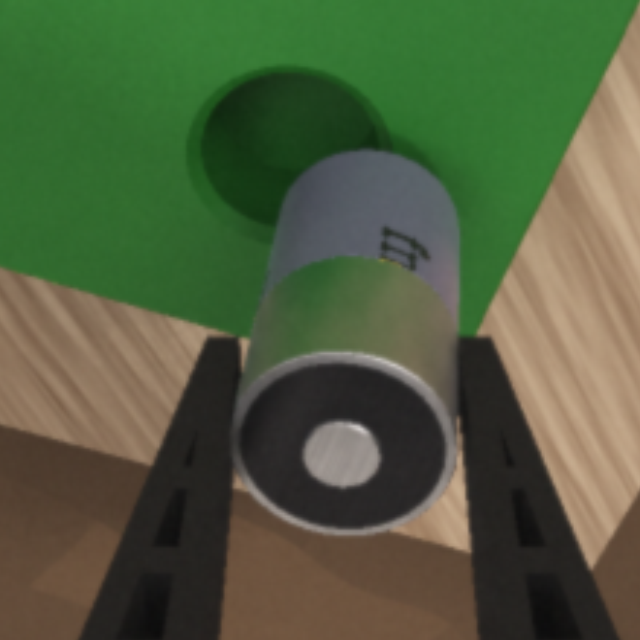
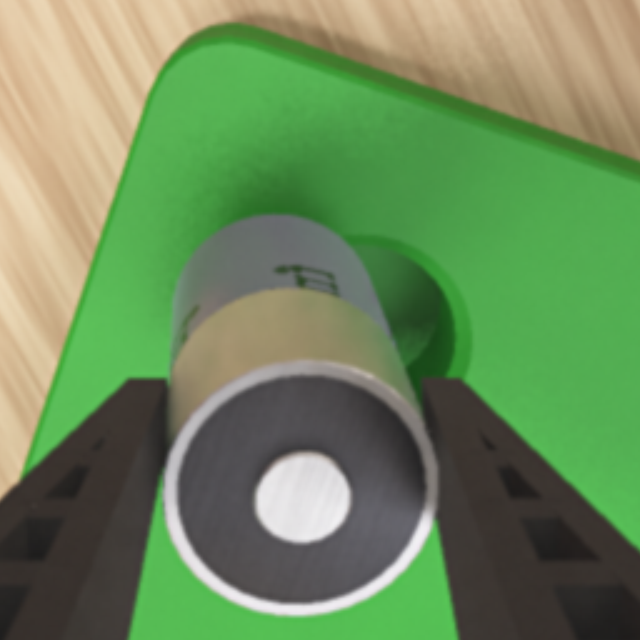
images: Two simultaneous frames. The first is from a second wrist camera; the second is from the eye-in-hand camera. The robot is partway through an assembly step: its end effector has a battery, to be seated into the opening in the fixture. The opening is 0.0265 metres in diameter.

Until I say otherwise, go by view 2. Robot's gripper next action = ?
Swing the battery's rear end 3° left and 3° closer to the camera, pivoting on its tip. Shift the battery 11.0 mm right and 8.1 mm farther from the camera. Then guide it straight in.
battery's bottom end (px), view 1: [368, 229]
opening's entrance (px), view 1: [289, 159]
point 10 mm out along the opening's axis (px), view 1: [285, 194]
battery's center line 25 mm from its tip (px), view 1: [357, 325]
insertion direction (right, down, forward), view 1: [0.01, -0.50, 0.87]
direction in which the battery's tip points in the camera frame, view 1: [0.07, -0.46, 0.89]
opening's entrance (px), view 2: [360, 343]
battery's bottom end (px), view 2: [273, 310]
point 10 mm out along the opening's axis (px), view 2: [364, 368]
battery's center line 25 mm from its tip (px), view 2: [285, 387]
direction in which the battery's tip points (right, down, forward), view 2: [-0.07, -0.24, 0.97]
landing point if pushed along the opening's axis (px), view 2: [273, 293]
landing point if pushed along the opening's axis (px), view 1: [368, 201]
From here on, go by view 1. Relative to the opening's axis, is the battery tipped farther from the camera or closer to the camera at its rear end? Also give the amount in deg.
2° closer
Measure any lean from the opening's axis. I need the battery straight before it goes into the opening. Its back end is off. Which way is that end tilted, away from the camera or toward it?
Toward the camera.
